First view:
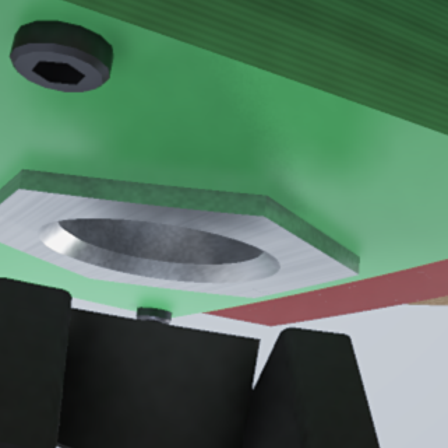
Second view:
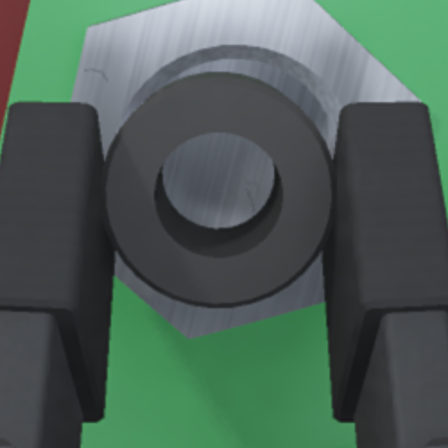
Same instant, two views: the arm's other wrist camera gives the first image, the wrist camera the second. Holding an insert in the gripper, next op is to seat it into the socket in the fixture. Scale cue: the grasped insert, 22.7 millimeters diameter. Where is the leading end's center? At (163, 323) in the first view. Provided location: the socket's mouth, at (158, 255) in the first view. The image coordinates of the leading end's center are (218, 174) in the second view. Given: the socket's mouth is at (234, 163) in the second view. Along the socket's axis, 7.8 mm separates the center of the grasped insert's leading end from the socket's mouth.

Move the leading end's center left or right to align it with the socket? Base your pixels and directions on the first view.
Left

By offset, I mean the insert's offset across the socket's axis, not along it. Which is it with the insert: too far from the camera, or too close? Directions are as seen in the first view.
Too far from the camera, 1.2 mm.

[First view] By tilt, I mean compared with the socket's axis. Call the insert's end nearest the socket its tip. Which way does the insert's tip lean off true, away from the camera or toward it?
Toward

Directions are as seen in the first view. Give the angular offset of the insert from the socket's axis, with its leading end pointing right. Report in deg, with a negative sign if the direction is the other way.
1.4
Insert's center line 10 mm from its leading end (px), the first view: (148, 408)
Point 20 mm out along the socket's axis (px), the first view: (132, 425)
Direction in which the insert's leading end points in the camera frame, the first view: [0.17, -0.93, 0.31]
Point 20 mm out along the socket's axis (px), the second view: (237, 216)
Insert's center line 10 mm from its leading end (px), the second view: (218, 187)
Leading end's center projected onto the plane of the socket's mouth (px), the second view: (218, 156)
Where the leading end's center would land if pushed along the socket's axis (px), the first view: (172, 259)

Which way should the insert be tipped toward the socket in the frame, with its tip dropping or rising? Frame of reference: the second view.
rising

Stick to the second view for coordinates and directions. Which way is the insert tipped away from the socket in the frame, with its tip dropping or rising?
dropping
